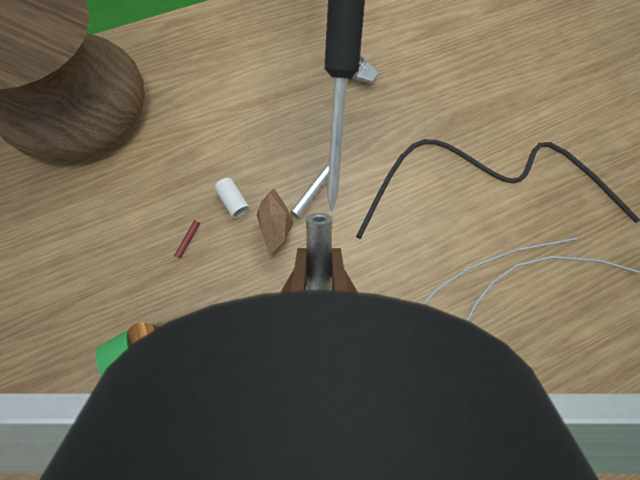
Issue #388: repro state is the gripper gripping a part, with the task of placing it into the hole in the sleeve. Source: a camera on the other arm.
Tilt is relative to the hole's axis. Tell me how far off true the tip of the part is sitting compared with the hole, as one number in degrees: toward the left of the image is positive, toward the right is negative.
3°
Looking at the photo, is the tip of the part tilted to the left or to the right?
To the left.
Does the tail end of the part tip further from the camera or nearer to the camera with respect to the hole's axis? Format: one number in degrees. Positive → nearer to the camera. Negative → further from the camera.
-5
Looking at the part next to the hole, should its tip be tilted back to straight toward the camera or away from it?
Its tip should be tilted back away from the camera.
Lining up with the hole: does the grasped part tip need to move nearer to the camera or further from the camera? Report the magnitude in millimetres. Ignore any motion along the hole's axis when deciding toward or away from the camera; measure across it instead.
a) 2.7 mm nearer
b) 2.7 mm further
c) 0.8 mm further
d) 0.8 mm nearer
a
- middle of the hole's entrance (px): (319, 218)
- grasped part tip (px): (331, 211)
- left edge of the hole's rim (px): (312, 218)
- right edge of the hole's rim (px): (326, 218)
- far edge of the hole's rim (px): (319, 215)
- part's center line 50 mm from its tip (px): (344, 24)
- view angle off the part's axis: 70°
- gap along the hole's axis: 1.0 mm
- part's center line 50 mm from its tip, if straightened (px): (335, 23)
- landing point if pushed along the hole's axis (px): (331, 214)
